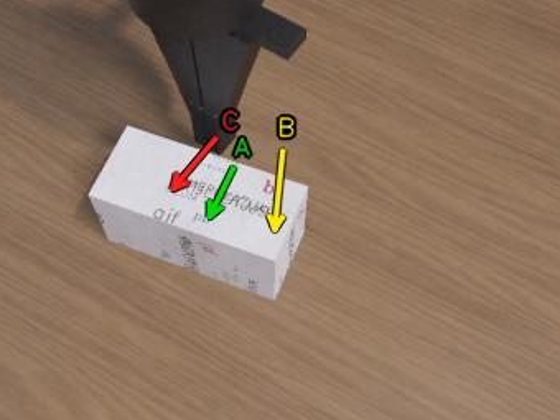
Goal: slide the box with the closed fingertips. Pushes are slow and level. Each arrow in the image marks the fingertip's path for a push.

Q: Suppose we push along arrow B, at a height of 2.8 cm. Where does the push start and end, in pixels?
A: From (282, 150) to (274, 229)

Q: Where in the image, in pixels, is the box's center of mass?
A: (202, 214)

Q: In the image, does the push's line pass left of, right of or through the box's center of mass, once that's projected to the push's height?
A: Right of it

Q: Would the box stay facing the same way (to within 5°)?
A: No.
